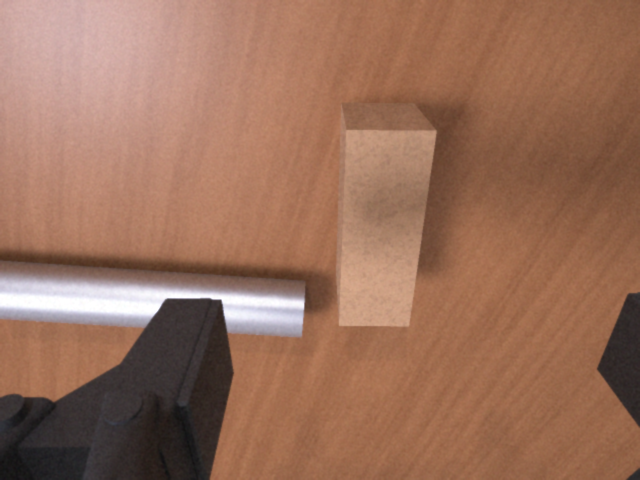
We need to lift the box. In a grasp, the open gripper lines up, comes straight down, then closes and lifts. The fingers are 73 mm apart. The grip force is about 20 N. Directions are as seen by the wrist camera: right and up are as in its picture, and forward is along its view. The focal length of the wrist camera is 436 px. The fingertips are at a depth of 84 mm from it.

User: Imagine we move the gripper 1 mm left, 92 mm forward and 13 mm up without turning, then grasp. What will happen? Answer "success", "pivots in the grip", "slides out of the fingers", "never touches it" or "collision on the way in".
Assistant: success

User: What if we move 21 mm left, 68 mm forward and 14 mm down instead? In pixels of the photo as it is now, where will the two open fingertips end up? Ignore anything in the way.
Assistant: (209, 333) and (418, 331)

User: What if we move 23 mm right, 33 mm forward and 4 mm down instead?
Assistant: (339, 325) and (614, 322)
